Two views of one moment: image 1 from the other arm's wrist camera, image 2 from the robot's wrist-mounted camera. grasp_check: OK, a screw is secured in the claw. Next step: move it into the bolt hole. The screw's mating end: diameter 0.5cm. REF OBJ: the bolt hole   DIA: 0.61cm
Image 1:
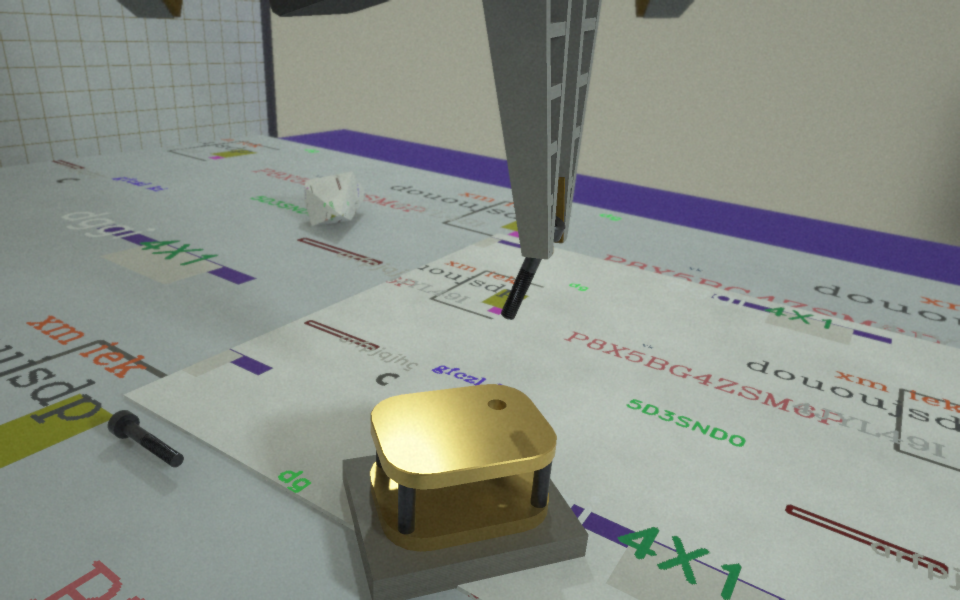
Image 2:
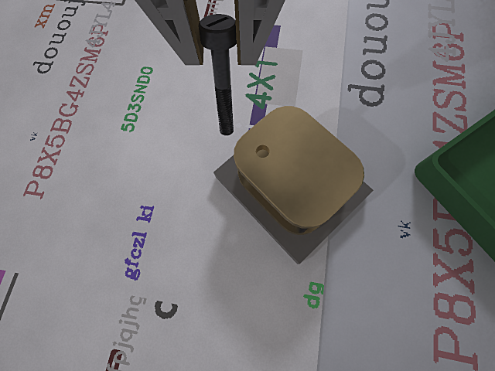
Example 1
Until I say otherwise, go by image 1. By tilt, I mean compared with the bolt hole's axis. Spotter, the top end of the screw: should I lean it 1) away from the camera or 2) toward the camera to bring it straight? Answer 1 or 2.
1
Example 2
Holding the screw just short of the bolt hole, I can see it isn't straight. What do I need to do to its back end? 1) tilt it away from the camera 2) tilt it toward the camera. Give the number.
1
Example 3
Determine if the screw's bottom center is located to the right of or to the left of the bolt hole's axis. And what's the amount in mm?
Right, 0.8 mm
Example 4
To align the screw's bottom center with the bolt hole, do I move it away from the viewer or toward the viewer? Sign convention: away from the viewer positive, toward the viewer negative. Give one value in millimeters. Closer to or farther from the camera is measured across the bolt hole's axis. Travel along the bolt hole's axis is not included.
-13.1
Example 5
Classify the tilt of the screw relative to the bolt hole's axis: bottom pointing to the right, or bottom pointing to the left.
Left
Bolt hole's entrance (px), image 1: [497, 404]
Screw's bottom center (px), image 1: [507, 315]
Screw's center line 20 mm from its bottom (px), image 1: [530, 264]
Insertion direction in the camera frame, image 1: [-0.06, 0.91, 0.40]
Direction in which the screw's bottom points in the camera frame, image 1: [-0.32, 0.78, 0.53]
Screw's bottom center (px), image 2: [226, 131]
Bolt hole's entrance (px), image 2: [262, 151]
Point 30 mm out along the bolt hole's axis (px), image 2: [262, 114]
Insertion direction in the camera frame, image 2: [0.05, 0.30, 0.95]
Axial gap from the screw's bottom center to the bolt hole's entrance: 25.3 mm
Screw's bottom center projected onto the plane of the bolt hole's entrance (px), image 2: [233, 159]
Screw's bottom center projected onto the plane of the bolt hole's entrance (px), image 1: [501, 384]
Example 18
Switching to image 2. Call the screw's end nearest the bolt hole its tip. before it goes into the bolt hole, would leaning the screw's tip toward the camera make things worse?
yes
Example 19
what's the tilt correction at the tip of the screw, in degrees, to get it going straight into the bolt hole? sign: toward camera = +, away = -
-18°
